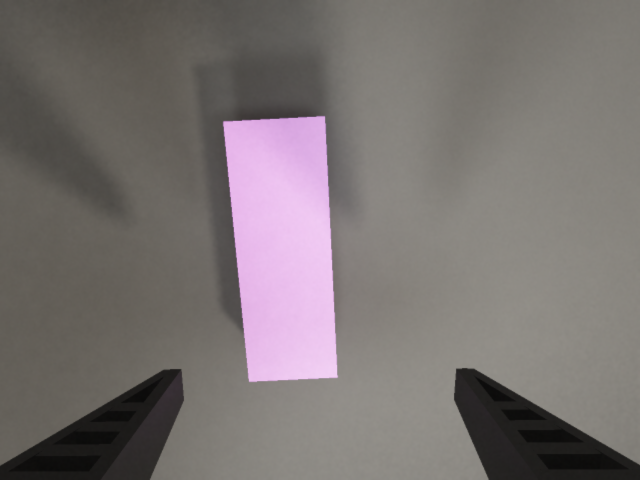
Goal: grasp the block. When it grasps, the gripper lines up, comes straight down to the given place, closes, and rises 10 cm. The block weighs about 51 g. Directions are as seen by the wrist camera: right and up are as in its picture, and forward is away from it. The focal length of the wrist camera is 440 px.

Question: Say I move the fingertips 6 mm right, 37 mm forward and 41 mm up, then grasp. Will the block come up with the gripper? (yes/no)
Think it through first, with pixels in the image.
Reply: Open fingertips: [232, 235] and [438, 234]
Their height above the table: 4 mm
Way in: clear.
The fingers overlap it by 19 mm from their tips.
Width at the pads: 29 mm
Once gripped, the pads press on it head-on.
Weight: about 51 g
Center of mass: [286, 249], 3 mm horizontally from the middle of where it's gripped
The pads can hold that.
Answer: yes
